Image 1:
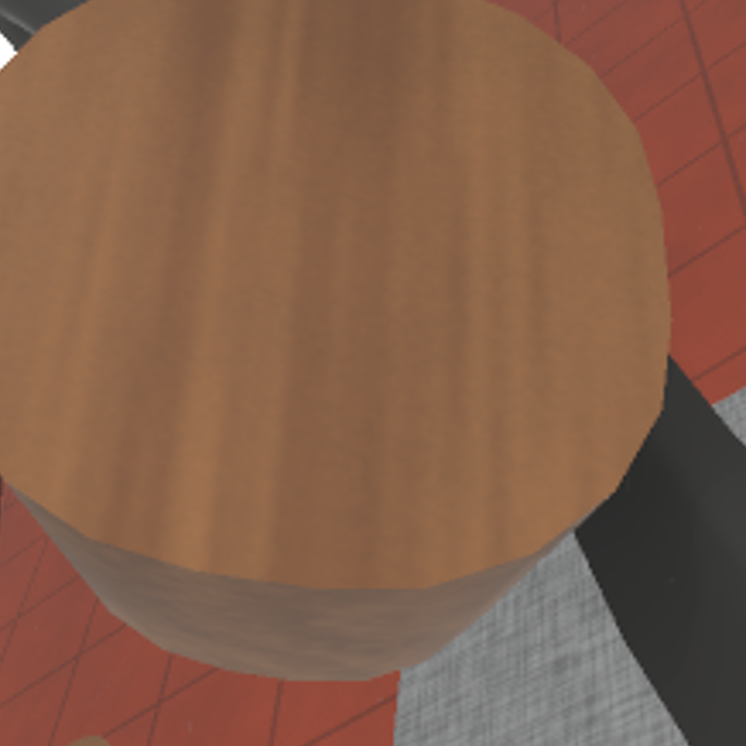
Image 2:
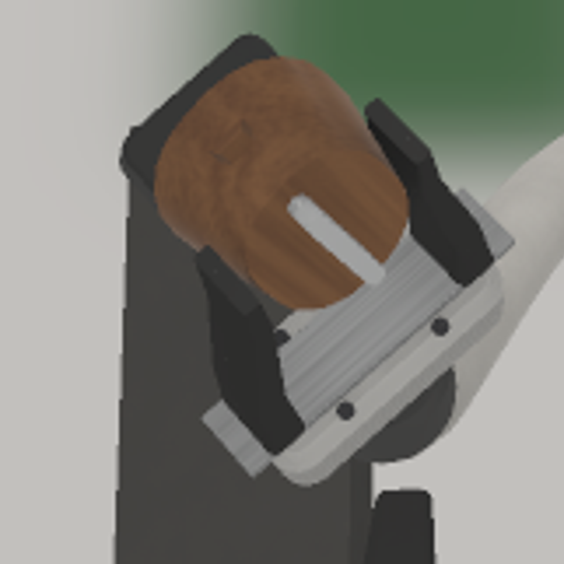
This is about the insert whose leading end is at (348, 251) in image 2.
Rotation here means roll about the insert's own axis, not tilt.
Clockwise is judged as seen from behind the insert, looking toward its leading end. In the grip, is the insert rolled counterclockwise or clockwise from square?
clockwise

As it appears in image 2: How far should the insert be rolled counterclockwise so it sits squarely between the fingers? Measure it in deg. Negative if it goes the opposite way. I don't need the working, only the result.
-10

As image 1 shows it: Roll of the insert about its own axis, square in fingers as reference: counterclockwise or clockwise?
clockwise

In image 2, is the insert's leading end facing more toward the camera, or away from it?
toward
